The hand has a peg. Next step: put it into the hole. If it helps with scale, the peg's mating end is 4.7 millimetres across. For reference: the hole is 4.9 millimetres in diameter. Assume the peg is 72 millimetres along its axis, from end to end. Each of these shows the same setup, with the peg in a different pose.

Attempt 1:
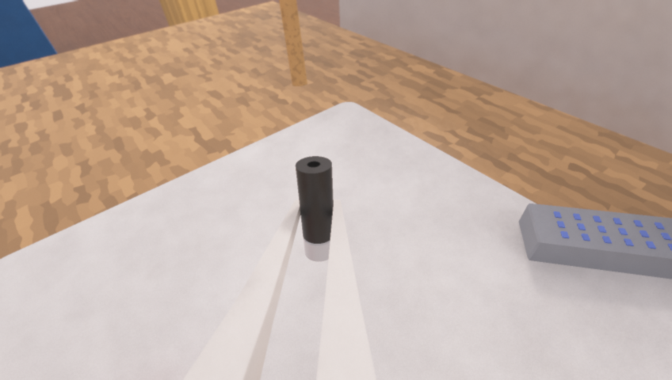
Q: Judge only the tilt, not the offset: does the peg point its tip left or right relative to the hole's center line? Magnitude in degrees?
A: right, 3 degrees
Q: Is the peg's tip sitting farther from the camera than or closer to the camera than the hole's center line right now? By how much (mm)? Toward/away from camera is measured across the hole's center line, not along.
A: closer, 2 mm
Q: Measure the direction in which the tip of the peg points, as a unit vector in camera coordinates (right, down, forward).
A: [0.08, 0.83, 0.55]

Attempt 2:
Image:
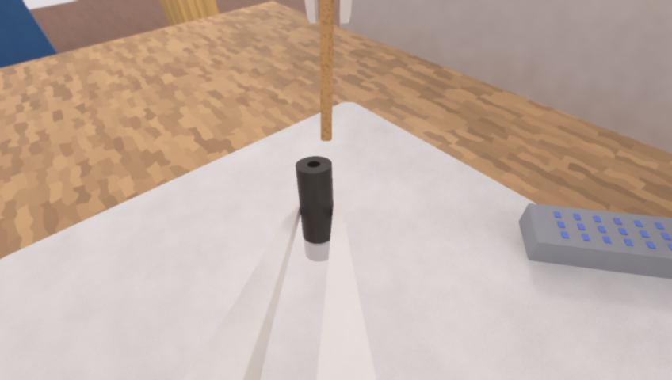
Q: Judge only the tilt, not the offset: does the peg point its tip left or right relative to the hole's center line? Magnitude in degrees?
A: left, 3 degrees
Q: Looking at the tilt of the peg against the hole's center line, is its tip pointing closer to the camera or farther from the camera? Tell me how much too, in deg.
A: farther, 1 degree
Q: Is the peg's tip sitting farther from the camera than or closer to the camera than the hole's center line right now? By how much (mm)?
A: farther, 18 mm
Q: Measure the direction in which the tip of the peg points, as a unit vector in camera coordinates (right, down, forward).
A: [-0.03, 0.83, 0.55]

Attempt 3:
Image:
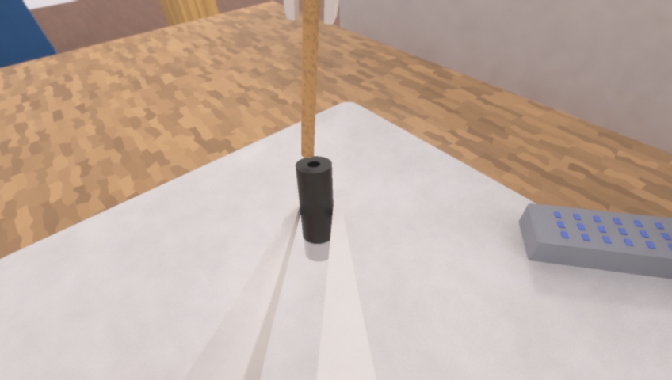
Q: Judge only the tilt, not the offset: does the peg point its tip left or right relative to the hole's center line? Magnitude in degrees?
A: left, 5 degrees
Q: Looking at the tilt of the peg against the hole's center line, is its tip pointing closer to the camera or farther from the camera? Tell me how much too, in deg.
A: farther, 2 degrees
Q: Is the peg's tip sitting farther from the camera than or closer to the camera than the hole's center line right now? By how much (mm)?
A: closer, 1 mm
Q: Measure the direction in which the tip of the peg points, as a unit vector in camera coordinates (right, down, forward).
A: [-0.08, 0.82, 0.57]

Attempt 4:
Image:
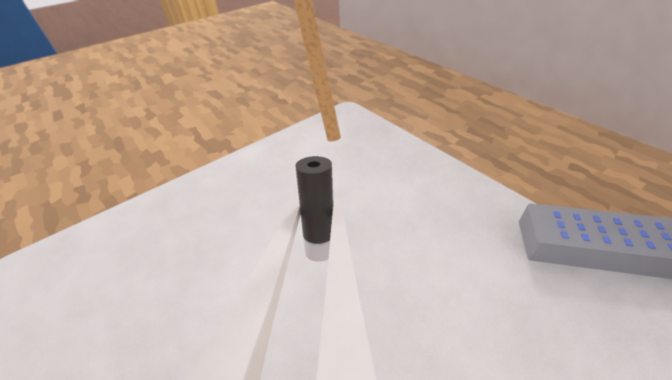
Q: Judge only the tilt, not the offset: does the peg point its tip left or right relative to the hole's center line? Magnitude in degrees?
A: right, 10 degrees
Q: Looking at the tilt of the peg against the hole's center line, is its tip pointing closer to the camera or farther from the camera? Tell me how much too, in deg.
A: closer, 2 degrees
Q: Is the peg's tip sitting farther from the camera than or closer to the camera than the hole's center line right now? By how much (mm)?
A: closer, 7 mm
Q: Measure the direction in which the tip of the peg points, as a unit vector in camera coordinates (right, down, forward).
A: [0.20, 0.83, 0.52]

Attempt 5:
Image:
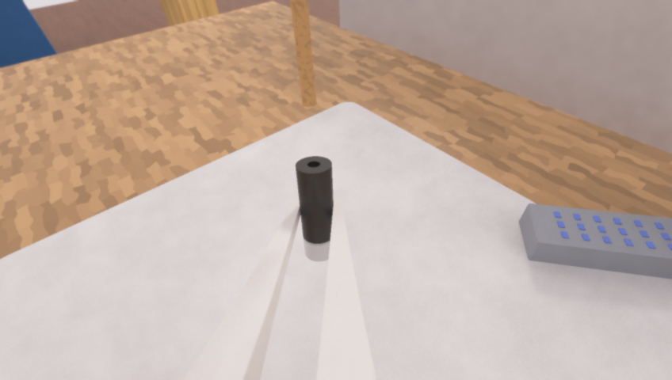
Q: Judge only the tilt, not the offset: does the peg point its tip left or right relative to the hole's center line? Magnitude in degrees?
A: right, 2 degrees
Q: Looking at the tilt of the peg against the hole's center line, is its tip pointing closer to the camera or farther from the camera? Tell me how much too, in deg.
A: farther, 7 degrees
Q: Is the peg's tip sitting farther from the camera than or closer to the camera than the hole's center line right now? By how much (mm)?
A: 0 mm
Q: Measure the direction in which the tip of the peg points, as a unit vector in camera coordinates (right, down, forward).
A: [0.03, 0.76, 0.65]

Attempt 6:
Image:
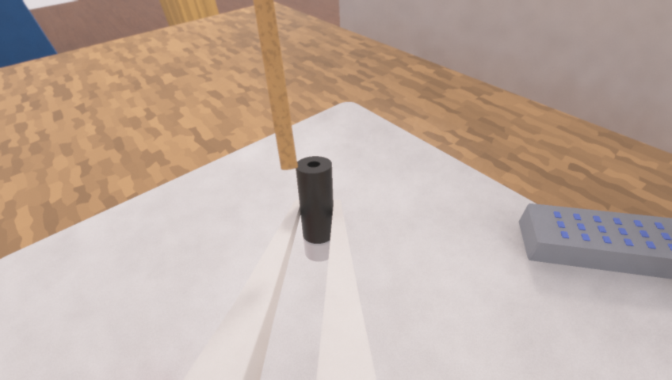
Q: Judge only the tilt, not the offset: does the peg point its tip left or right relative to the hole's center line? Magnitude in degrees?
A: right, 3 degrees
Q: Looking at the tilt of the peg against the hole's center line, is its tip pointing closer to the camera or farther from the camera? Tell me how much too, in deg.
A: closer, 15 degrees
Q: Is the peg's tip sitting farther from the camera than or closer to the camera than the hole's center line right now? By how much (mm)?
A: closer, 26 mm
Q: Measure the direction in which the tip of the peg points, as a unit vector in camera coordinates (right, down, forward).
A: [0.10, 0.94, 0.32]

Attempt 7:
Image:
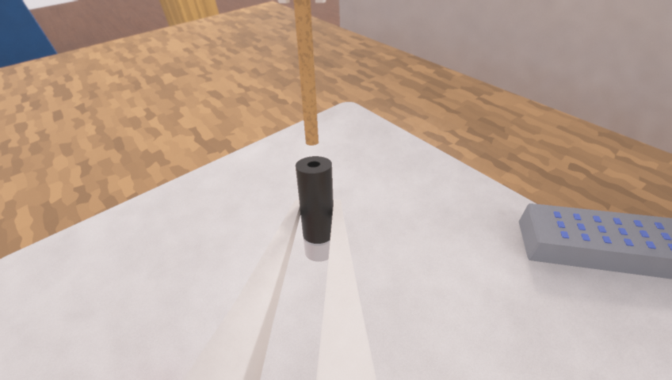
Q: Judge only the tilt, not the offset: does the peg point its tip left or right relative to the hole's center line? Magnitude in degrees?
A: 0 degrees
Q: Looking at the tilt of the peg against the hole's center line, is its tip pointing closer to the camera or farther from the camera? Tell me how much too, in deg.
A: 0 degrees
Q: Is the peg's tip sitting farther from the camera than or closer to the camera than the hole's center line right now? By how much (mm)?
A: 0 mm
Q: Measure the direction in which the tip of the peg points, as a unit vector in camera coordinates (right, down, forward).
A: [0.02, 0.84, 0.55]

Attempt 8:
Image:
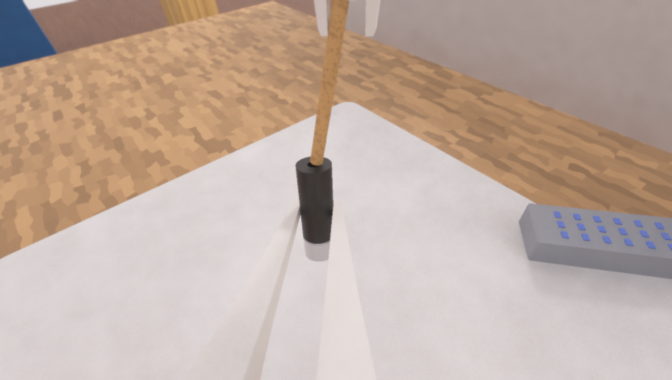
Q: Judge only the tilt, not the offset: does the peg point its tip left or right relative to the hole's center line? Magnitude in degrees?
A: left, 11 degrees
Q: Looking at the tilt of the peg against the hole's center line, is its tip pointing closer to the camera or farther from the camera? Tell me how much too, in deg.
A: farther, 3 degrees
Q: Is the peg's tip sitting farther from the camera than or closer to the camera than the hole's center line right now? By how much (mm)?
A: 0 mm
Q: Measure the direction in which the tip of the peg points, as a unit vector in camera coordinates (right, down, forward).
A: [-0.17, 0.81, 0.56]
